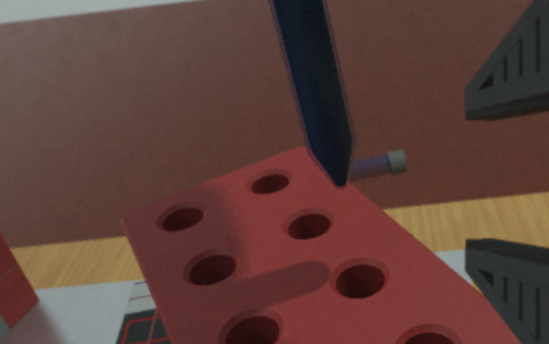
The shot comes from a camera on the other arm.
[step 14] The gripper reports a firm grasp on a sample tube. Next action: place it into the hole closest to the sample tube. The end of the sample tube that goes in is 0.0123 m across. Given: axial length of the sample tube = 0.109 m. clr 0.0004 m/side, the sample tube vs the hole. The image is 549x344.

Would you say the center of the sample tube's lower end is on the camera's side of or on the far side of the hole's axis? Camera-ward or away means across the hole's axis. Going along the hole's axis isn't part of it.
far side
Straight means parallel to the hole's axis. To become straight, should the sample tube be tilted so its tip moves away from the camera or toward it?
It should be tilted so its tip moves away from the camera.
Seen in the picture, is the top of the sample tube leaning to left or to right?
left
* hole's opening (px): (359, 277)
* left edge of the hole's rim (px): (334, 281)
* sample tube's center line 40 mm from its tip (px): (305, 31)
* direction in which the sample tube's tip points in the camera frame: [0.17, 0.87, 0.46]
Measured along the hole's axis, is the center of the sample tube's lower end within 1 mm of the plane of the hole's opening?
no
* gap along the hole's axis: 23 mm
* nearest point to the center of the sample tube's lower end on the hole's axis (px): (347, 206)
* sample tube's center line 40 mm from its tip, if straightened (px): (315, 34)
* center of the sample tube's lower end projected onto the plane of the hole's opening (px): (353, 255)
